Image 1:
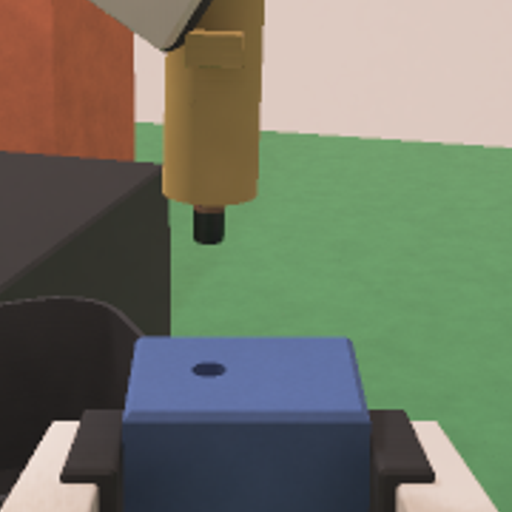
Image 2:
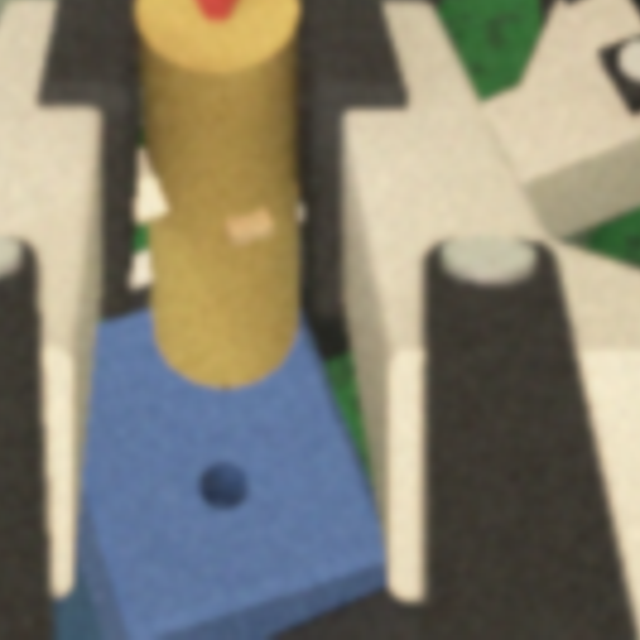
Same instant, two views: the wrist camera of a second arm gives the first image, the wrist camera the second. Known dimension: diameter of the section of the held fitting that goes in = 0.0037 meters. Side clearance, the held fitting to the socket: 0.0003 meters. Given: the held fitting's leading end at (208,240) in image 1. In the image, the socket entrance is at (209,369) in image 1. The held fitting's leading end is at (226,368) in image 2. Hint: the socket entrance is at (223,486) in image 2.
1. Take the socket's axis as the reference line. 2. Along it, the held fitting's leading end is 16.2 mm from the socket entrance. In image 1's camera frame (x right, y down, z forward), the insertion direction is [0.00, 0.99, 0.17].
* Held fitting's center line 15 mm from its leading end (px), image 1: (212,116)
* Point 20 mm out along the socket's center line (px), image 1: (208,209)
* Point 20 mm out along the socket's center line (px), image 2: (227,339)
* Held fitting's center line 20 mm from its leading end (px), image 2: (222,201)
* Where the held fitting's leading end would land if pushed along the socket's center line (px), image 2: (223,487)
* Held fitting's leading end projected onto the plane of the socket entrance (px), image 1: (208,369)
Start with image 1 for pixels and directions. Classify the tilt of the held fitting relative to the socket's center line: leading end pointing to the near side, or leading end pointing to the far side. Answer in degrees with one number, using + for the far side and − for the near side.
-1
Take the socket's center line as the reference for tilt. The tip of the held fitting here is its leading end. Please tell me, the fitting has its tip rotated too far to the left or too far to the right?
Too far to the left.
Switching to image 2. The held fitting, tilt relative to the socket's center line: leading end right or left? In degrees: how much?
2° right
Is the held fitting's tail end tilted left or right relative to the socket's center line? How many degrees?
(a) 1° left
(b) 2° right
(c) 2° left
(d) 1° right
c
